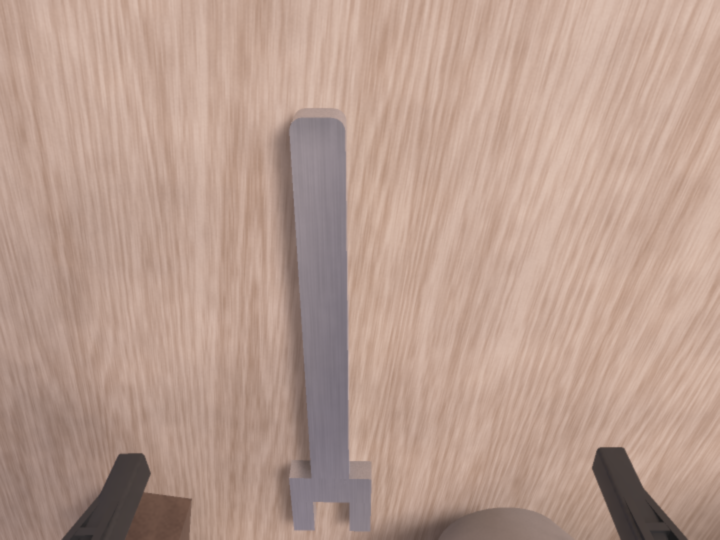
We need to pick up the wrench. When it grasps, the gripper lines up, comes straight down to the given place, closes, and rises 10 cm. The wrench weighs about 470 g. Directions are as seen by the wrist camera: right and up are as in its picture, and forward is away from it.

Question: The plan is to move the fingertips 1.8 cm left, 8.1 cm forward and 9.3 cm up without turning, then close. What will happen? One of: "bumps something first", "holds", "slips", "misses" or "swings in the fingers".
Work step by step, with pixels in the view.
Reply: Open fingertips: [183, 128] and [448, 120]
Their height above the table: 0.5 cm
Way in: clear.
The fingers overlap it by 0.7 cm from their tips.
Width at the pads: 1.8 cm
Once gripped, the pads press on it head-on.
Weight: about 470 g
Center of mass: [327, 383], 12.4 cm horizontally from the middle of where it's gripped
That's more twist than the pads can resist.
Answer: swings in the fingers

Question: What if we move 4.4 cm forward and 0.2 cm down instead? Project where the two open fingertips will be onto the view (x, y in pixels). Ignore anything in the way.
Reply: [204, 419] and [530, 414]

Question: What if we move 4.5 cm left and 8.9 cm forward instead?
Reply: [118, 381] and [371, 377]
